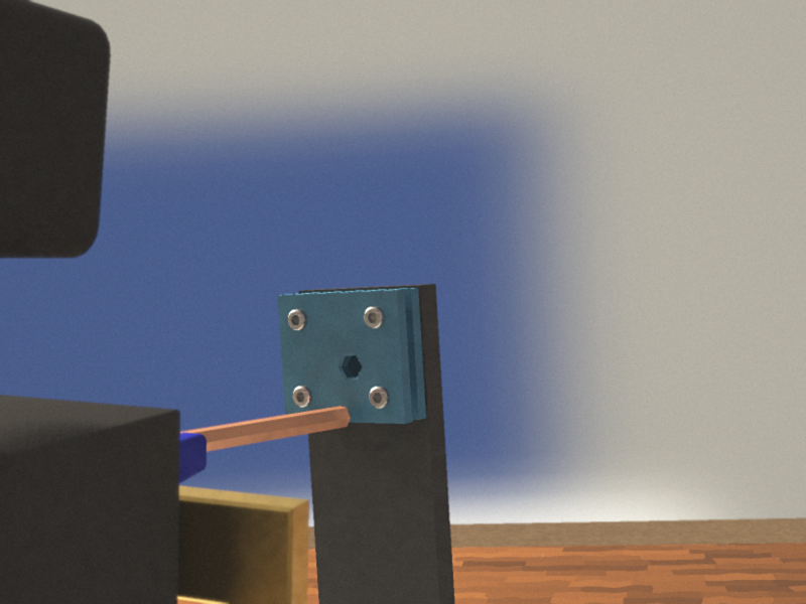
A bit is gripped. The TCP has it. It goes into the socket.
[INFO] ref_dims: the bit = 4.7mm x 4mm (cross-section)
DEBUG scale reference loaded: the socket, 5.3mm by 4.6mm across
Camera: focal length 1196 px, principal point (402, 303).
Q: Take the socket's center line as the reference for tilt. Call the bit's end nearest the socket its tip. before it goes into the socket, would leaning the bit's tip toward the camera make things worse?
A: yes
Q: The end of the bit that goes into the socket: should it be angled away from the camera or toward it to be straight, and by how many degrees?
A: Away from the camera, 18°
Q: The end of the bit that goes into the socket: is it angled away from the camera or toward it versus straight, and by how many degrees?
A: Toward the camera, 18°
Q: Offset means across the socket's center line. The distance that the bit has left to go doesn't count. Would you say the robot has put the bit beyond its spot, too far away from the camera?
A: Yes
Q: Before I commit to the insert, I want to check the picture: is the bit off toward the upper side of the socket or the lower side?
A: It's off toward the lower side in the picture.
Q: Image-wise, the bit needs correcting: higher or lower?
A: Higher
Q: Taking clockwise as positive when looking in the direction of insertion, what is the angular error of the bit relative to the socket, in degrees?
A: 5°
